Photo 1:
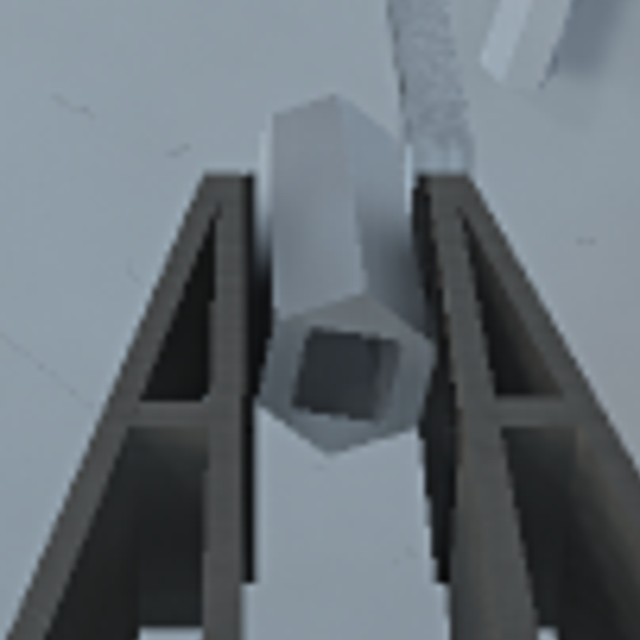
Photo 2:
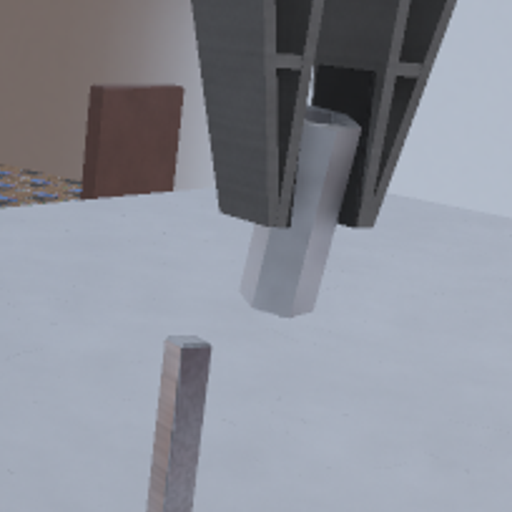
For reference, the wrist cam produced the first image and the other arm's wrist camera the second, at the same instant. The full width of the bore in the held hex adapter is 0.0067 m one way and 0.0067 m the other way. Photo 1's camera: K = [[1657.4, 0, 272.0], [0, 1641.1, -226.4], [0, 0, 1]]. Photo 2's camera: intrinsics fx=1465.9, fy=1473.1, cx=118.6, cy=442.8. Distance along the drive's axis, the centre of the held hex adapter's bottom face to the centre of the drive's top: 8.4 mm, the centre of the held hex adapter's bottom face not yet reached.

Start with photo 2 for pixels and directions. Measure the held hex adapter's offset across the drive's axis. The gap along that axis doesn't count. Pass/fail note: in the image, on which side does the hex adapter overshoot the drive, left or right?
Right
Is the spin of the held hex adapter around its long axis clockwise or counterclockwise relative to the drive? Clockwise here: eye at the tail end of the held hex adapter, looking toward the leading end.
clockwise
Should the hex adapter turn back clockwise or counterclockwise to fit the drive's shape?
counterclockwise
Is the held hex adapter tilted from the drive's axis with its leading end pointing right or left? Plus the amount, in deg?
6° left
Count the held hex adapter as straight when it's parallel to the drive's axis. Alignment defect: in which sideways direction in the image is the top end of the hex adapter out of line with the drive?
Right
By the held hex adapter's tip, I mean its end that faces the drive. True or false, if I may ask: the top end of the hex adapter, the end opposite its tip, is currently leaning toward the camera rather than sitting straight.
True
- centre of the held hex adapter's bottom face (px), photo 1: (324, 158)
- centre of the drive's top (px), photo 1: (438, 172)
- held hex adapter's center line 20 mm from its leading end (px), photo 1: (336, 277)
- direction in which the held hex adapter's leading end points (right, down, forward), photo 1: [-0.02, -0.24, 0.97]
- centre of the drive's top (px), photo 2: (189, 339)
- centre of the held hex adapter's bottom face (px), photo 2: (275, 302)
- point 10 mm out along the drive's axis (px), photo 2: (195, 283)
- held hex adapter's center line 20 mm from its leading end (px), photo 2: (302, 192)
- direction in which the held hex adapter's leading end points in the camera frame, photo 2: [-0.18, 0.86, 0.47]
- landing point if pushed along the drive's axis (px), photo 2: (269, 350)
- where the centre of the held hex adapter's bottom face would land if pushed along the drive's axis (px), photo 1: (320, 102)
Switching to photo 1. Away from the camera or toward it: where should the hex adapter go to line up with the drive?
Away from it
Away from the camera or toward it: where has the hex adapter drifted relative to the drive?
Toward it
